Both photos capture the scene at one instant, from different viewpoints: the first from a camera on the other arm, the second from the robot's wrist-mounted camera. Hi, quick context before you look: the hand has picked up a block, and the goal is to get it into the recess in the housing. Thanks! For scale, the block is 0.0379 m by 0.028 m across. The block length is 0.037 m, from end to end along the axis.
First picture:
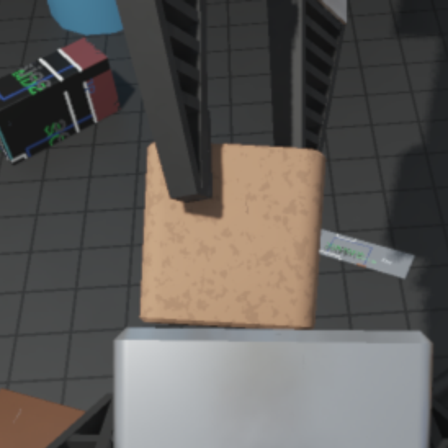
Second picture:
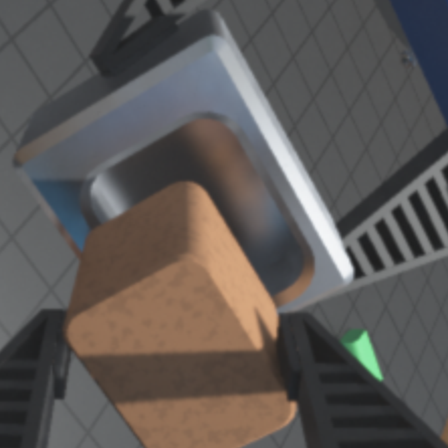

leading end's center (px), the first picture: [228, 327]
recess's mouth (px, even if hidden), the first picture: [255, 331]
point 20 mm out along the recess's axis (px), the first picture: [257, 238]
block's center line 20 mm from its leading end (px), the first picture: [233, 238]
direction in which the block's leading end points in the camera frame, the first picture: [-0.06, 1.00, 0.08]
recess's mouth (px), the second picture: [199, 235]
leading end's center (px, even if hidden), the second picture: [181, 279]
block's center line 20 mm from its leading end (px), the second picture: [181, 324]
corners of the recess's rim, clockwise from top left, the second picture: [75, 190], [218, 107], [317, 279], [182, 346]
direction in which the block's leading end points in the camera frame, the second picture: [0.03, -0.44, 0.90]
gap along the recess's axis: 1.1 mm
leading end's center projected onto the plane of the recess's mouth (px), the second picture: [180, 276]
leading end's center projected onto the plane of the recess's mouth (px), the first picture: [228, 332]
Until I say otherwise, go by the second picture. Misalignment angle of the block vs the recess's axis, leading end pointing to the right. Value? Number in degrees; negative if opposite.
1
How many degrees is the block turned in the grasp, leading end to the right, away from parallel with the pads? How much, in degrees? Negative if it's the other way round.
1
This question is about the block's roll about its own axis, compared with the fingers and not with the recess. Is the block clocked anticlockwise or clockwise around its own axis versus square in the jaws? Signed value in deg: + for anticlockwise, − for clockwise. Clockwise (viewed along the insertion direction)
32
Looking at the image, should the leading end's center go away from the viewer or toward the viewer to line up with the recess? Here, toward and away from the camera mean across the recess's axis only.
toward
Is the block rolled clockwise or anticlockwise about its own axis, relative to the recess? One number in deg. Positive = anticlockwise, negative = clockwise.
0
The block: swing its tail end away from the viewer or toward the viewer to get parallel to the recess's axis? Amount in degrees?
3° away
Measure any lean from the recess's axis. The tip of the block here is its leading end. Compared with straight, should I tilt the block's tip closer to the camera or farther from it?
Closer to the camera.
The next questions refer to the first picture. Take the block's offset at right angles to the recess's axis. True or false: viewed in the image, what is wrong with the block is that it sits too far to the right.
False
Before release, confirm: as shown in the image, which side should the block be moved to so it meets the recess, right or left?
Right
